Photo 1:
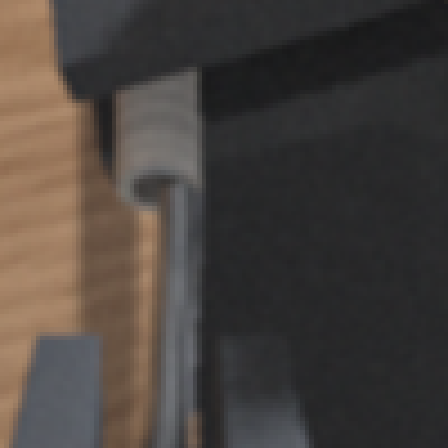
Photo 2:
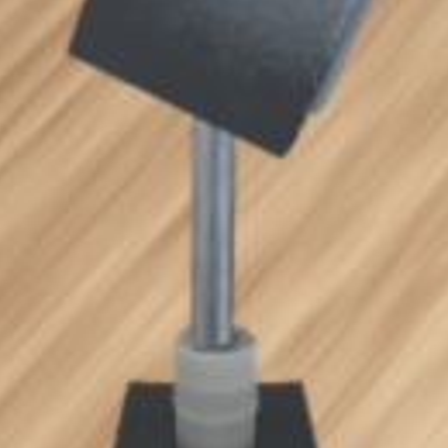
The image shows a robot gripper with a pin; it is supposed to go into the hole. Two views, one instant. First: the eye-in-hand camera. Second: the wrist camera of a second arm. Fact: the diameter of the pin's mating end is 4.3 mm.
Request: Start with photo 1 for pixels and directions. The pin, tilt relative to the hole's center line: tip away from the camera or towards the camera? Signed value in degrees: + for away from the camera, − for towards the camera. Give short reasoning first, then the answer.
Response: If it were straight, the pin would be seen about 52° from end-on
It's seen about 52° from end-on
Its tail end leans 52 - 52 = 0°
So: 0
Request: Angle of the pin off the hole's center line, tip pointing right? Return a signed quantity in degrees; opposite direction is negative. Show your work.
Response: Tip at x=180, y=192
20 mm back along its center line: x=170, y=364
If it were straight, that would be at x=181, y=364
The difference has a component of 11.0 px left
At about 10.95 px/mm, that's 11.0 / 10.95 = 1.0 mm
Its tail end leans asin(1.0 / 20) = 3° that way, so its tip points right
So: +3
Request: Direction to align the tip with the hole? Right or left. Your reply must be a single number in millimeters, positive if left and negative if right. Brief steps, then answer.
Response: Tip at x=180, y=192, hole at x=157, y=189
Gap along the axis ≈ 0.6 mm
Pushed straight in, it lands at x=179, y=187
Its miss has a component of 22.7 px right
Scale that way ≈ 10.02 px/mm
Offset = 22.7 / 10.02 = 2.3 mm
So: +2.3
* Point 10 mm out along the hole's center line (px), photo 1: x=157, y=271
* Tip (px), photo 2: x=211, y=341
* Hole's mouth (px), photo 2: x=215, y=337
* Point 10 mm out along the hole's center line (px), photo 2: x=215, y=247
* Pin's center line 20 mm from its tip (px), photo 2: x=214, y=149
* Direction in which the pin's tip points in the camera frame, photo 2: [-0.01, 0.99, 0.15]
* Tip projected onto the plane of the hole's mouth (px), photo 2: x=211, y=346
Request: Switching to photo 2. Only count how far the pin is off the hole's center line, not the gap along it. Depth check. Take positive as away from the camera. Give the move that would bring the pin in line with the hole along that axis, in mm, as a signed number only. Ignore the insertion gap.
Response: +2.2
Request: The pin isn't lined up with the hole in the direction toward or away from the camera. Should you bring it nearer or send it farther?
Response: Farther
